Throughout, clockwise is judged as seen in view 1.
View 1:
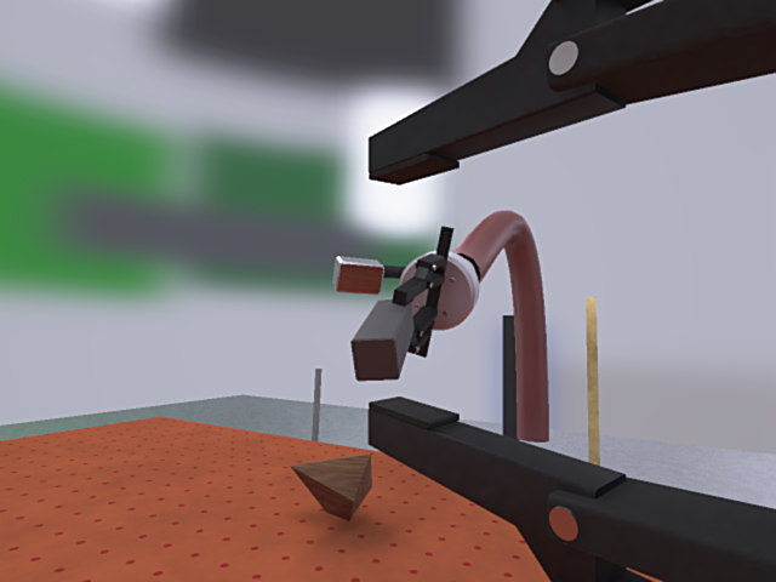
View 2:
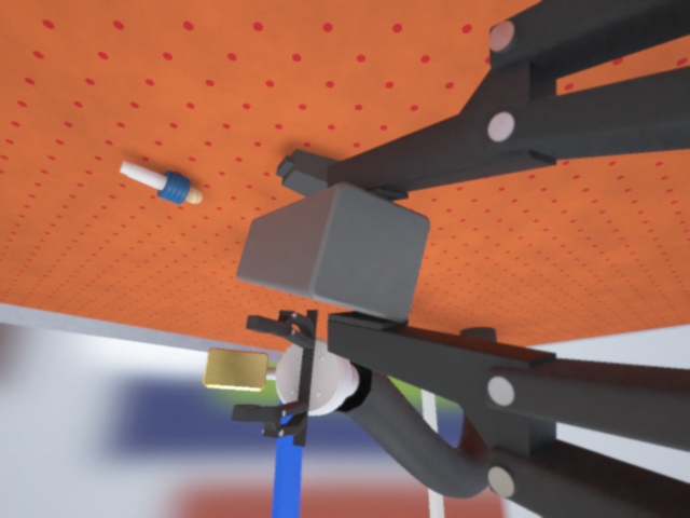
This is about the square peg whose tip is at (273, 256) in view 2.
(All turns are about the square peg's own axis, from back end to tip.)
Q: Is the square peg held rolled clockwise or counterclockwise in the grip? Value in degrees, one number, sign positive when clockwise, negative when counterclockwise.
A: -16

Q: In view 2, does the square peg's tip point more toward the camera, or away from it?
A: Away

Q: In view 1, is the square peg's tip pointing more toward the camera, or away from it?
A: Toward
